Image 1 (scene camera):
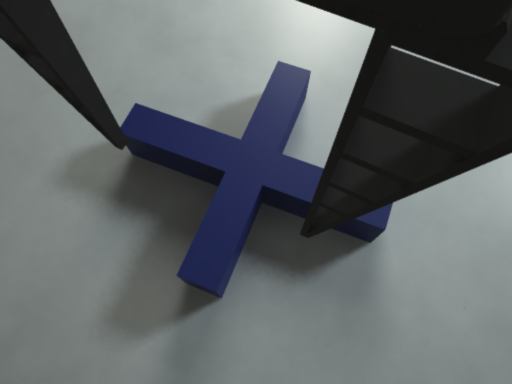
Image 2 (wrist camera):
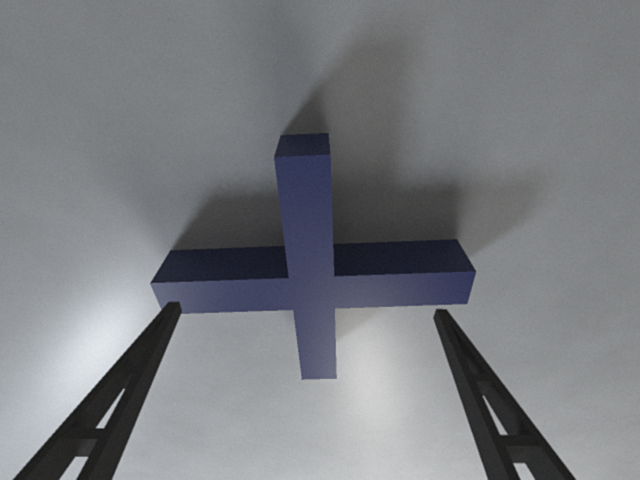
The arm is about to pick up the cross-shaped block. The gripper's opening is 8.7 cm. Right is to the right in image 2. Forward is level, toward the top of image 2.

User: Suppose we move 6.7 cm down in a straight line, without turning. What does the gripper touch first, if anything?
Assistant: Nothing
